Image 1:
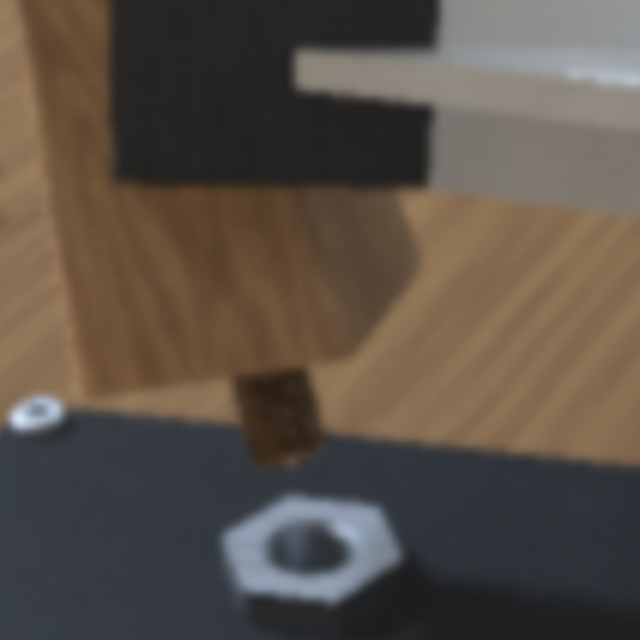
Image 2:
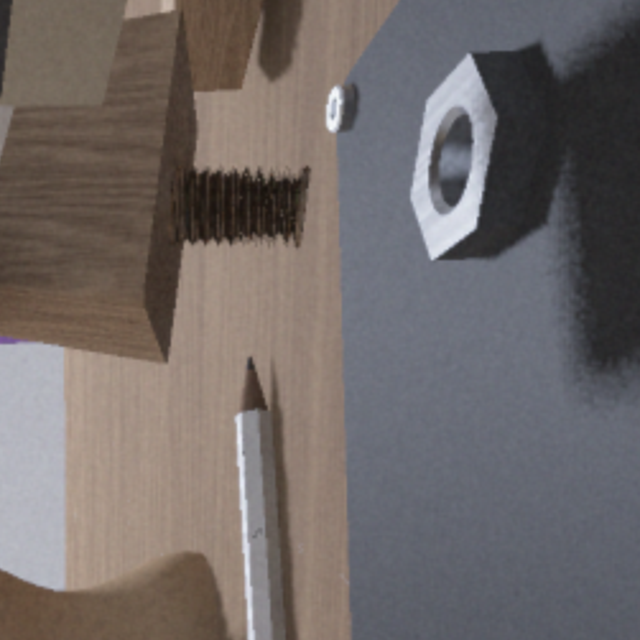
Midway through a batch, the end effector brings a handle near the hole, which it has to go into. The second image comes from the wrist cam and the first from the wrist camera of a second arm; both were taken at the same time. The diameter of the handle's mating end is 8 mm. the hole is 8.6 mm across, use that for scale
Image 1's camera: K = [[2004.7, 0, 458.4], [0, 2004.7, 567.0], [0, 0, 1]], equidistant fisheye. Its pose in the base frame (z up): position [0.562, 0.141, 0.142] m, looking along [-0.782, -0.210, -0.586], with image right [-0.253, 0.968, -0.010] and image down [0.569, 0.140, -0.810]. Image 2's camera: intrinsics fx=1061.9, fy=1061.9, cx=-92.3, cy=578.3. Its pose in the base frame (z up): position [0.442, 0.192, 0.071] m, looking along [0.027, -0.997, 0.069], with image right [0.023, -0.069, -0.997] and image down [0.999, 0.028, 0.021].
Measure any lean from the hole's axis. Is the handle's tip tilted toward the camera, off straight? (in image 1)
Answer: Yes.
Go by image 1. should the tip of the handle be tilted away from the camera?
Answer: yes
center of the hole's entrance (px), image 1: [311, 546]
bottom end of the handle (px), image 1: [290, 452]
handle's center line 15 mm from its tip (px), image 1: [250, 306]
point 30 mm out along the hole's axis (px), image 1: [295, 285]
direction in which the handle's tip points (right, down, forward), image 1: [0.22, 0.89, 0.40]
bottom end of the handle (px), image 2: [305, 207]
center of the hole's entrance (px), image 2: [449, 161]
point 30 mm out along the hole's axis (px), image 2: [140, 175]
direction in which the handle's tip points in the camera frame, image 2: [0.94, 0.12, -0.32]
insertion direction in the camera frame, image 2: [1.00, -0.02, -0.07]
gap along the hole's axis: 13.8 mm
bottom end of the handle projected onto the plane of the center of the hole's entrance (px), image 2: [449, 201]
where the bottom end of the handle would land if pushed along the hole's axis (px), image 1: [298, 568]
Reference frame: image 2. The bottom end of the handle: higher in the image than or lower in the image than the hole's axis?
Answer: lower
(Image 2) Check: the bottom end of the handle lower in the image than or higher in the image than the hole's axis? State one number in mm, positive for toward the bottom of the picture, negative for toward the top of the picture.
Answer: 3.7
